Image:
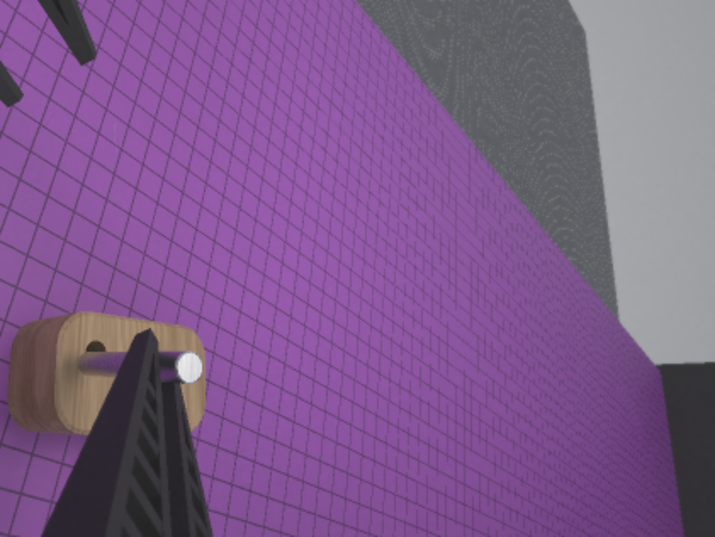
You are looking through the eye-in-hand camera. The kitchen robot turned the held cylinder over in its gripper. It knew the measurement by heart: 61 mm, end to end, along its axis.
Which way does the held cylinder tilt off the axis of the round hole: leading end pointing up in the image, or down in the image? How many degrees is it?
Up, 2 degrees

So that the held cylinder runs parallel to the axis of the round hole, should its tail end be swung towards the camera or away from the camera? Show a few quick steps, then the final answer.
If it were straight, the held cylinder would be seen about 36° from end-on
It's seen about 22° from end-on
Its tail end leans 36 - 22 = 14° towards the camera, so its leading end points away from the camera
Answer: Away

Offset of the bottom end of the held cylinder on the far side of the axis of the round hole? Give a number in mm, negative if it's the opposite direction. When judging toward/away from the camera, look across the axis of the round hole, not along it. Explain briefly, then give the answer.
Leading end at x=88, y=363, round hole at x=96, y=354
Gap along the axis ≈ 6.7 mm
Pushed straight in, it lands at x=75, y=364
Its miss has a component of 20.8 px towards the camera
Scale that way ≈ 2.51 px/mm
Offset = 20.8 / 2.51 = 8.3 mm
Answer: -8.3
